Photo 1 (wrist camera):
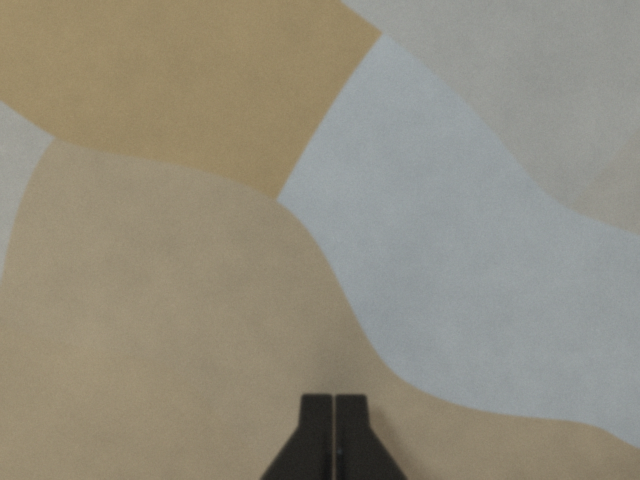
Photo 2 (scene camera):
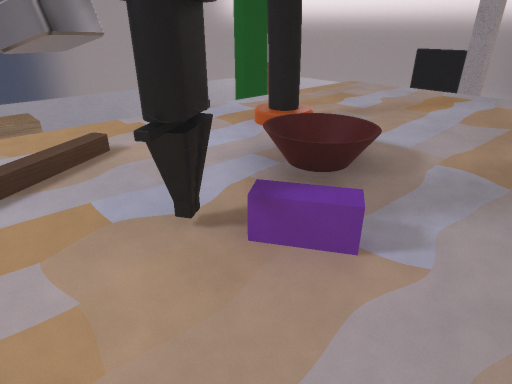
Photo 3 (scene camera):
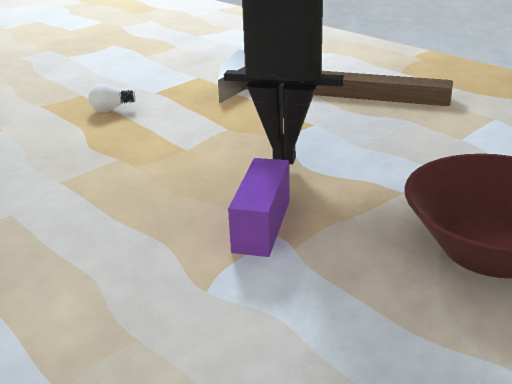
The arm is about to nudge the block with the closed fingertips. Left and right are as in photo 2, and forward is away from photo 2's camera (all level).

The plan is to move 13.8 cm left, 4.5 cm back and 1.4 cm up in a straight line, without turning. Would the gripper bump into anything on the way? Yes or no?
No
